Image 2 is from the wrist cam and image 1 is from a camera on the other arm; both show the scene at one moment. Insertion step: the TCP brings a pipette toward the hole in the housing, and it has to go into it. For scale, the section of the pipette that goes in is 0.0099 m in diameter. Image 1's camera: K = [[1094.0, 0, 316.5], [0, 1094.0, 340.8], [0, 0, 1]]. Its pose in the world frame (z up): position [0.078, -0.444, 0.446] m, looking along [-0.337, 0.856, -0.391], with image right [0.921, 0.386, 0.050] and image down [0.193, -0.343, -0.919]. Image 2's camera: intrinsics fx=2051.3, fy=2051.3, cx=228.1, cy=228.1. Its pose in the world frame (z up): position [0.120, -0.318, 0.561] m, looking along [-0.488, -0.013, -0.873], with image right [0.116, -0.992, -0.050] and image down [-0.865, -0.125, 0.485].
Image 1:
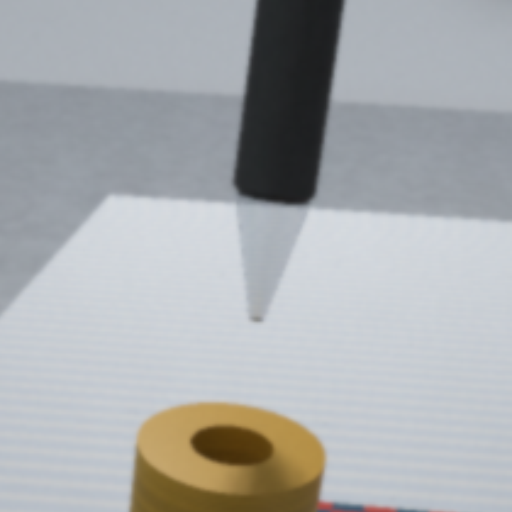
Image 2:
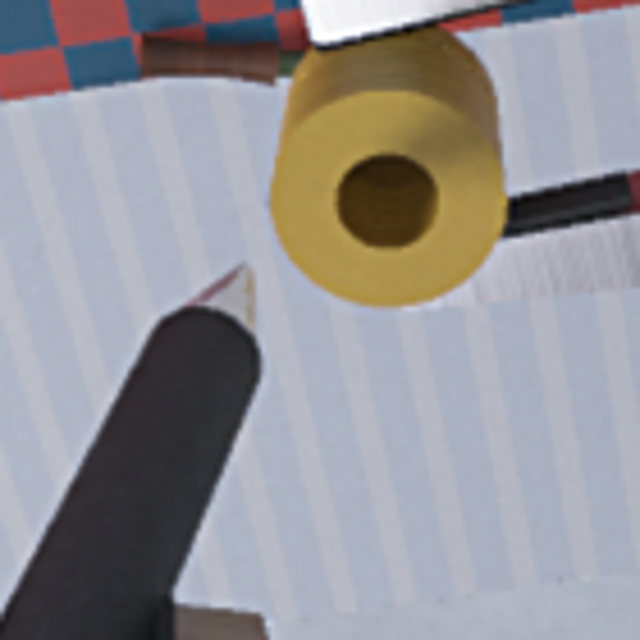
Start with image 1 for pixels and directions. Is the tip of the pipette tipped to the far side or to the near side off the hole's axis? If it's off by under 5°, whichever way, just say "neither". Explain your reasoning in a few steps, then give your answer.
If it were straight, the pipette would be seen about 69° from end-on
It's seen about 76° from end-on
Its back end leans 76 - 69 = 7° to the far side, so its tip points to the near side
=> Near side
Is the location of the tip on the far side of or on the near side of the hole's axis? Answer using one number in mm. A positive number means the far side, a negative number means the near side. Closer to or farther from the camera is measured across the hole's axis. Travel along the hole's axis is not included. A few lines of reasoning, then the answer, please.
Image 1: tip at (256, 319), hole at (232, 445)
Image 2: tip at (244, 273), hole at (387, 202)
Let g be the gap along the axis, d the offset away from image 1's camera, and s the offset to the right in image 1
s ≈ 0.8 mm
In image 1 it looks 16.7 mm out along the axis: 0.88 g + 0.47 d = 16.7
In image 2 it looks -13.2 mm across the axis (right is positive): -0.96 d - 0.29 s = -13.2
Solving: g = 11.8 mm, d = 13.5 mm
=> +13.5
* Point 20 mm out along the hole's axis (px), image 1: (252, 295)
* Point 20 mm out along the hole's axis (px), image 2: (382, 288)
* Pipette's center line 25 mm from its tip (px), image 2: (183, 404)
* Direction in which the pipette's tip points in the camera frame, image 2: [0.22, -0.43, 0.88]
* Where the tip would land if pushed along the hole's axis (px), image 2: (254, 224)
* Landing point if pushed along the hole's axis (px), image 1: (245, 399)
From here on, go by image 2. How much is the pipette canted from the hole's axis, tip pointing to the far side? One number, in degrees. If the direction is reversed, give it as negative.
-3
